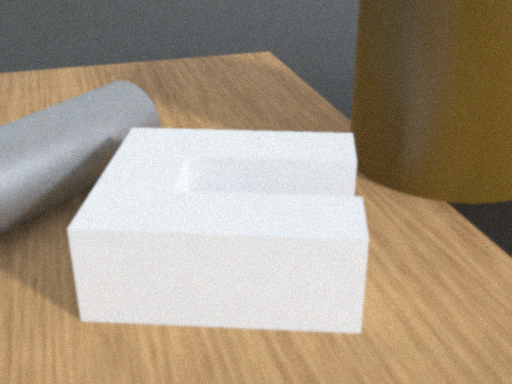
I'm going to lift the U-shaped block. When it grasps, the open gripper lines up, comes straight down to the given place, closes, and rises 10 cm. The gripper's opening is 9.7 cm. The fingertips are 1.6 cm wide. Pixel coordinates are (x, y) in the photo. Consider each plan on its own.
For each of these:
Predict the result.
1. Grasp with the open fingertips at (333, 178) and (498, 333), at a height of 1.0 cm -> It slips out as the fingers close.
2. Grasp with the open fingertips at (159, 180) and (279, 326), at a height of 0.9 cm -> A finger hits the U-shaped block on the way in.
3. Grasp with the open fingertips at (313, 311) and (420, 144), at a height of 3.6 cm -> The fingers miss it, and close on air.
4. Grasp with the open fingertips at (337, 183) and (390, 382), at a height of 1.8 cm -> A finger hits the U-shaped block on the way in.
